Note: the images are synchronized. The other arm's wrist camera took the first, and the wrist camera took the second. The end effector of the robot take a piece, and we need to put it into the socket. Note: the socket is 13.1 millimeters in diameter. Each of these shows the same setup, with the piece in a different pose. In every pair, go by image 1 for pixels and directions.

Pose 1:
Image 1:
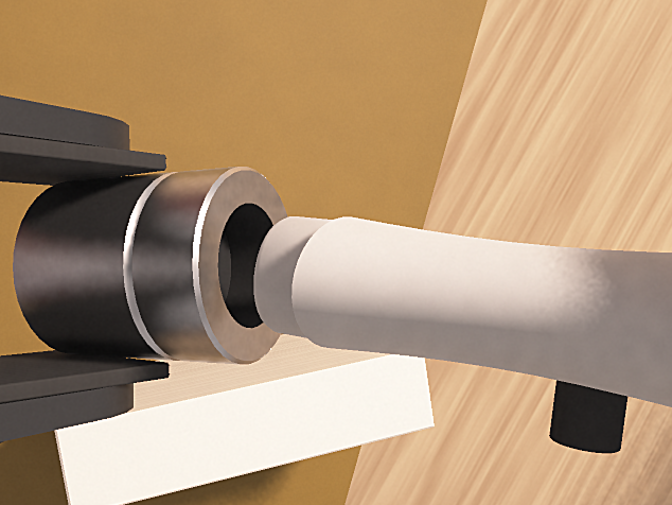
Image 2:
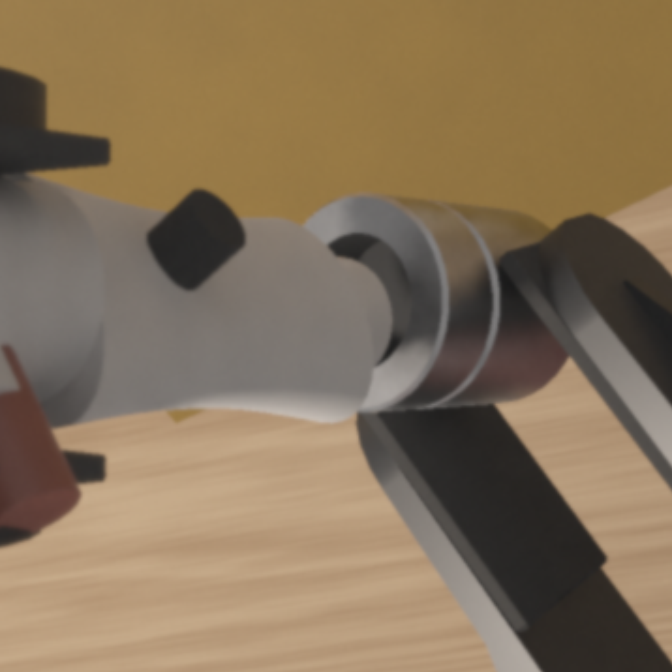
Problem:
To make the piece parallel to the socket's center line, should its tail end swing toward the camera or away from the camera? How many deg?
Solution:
2° away
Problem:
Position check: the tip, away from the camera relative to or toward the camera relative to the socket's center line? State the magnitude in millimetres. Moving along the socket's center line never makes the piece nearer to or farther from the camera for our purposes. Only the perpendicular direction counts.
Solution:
3 mm toward
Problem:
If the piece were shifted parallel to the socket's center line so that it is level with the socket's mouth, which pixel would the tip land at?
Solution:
[237, 274]

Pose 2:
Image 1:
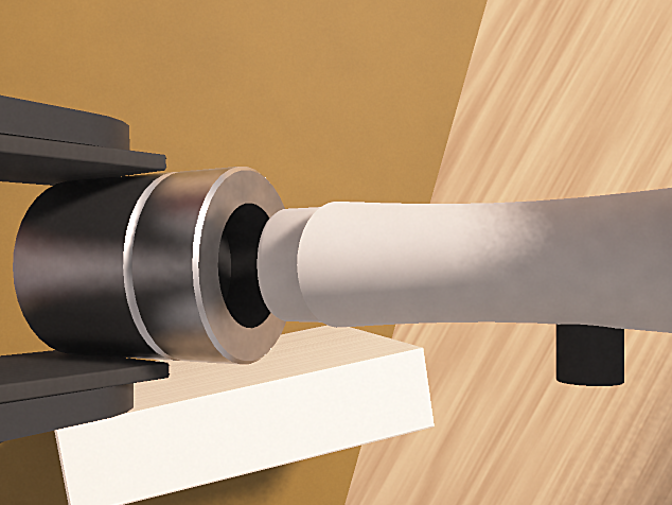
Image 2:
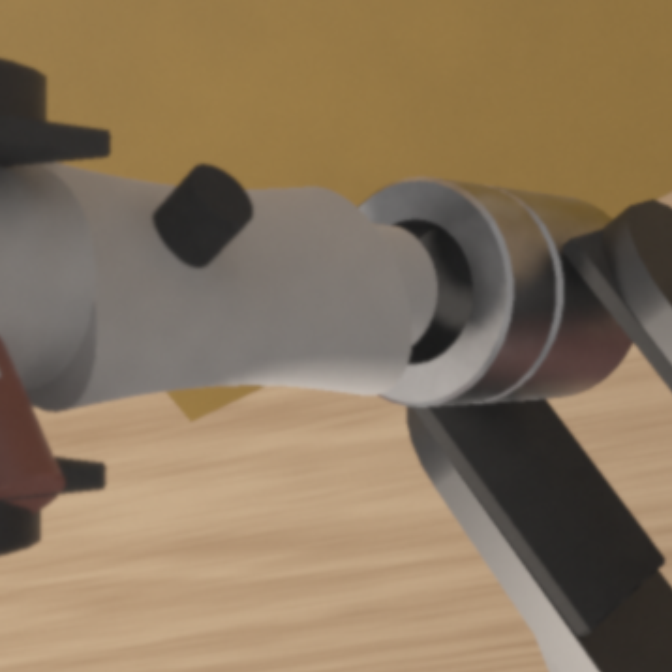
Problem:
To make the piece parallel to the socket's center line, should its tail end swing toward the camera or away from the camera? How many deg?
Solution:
0°
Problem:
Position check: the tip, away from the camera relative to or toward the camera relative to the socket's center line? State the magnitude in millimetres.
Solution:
0 mm
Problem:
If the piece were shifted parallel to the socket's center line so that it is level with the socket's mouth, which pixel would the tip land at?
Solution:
[251, 265]

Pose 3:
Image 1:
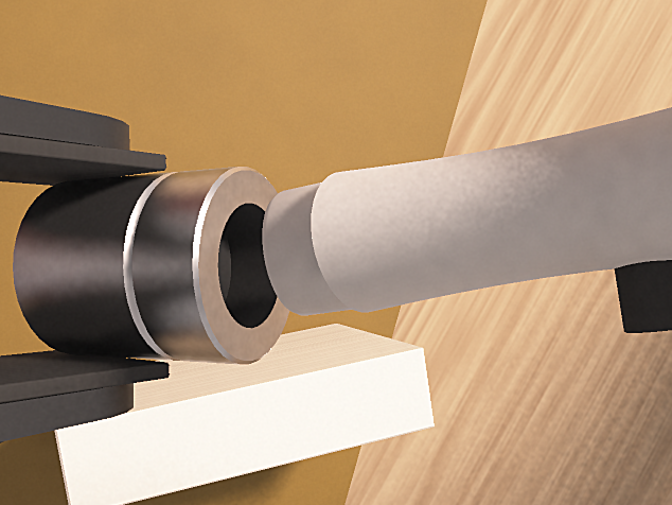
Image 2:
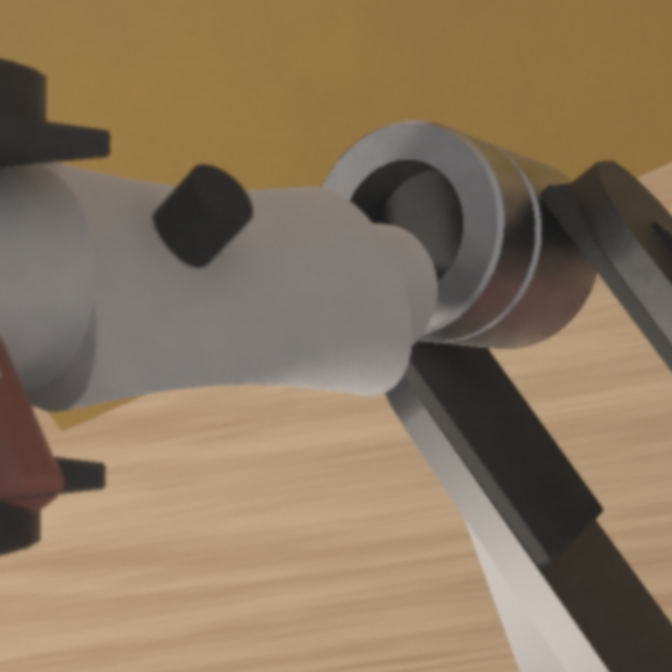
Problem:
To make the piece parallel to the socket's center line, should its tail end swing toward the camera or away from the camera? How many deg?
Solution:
2° toward
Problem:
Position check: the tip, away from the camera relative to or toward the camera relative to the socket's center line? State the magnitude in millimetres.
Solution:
7 mm toward
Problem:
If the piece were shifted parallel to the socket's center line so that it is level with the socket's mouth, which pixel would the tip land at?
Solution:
[212, 255]
